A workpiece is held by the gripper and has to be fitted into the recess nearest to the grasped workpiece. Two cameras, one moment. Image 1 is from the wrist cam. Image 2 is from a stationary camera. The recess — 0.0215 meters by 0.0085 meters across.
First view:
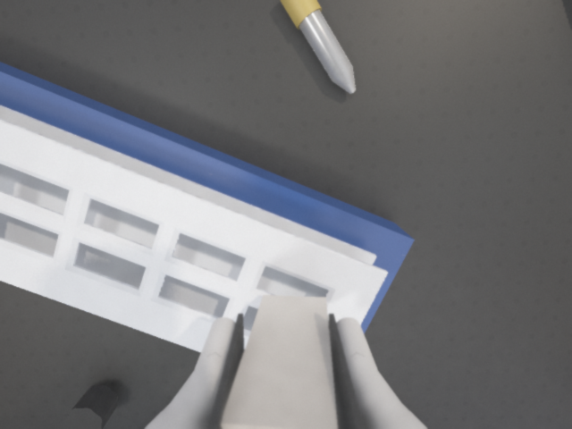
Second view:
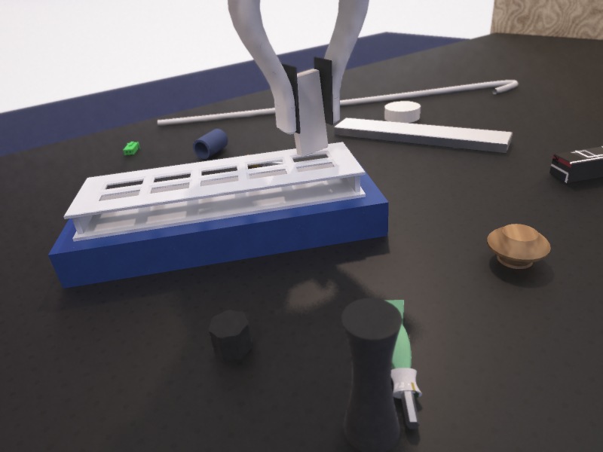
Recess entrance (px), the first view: (292, 290)
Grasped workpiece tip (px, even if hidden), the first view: (294, 304)
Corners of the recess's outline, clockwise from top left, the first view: (265, 266), (329, 291), (318, 314), (255, 290)
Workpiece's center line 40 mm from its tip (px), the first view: (281, 413)
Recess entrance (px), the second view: (310, 156)
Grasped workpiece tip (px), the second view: (312, 151)
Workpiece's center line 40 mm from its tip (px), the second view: (303, 84)
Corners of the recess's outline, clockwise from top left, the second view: (292, 156), (326, 151), (329, 156), (294, 161)
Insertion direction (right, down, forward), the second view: [0.09, 0.86, 0.51]
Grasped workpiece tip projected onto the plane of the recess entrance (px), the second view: (313, 157)
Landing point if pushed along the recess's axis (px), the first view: (294, 297)

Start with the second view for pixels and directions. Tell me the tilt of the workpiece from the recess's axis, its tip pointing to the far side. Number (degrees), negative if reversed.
0.6

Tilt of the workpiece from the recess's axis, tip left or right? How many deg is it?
Right, 3.8°

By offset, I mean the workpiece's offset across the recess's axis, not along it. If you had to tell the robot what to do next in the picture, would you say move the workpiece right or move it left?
I'd say move it left.

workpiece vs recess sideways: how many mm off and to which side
2 mm, right

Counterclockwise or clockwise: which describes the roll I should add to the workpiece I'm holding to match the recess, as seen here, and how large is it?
Clockwise, 22.1°.

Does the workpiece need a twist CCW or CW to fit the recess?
It needs a 22.1° twist CW.

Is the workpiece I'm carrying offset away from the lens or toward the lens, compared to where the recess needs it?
It's offset toward the lens.

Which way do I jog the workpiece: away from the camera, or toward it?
away

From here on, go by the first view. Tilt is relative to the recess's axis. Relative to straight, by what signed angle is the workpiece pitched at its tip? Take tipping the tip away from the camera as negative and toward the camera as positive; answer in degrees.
-1.5°

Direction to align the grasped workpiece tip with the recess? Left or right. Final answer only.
Left

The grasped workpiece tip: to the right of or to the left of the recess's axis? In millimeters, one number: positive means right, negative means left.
1
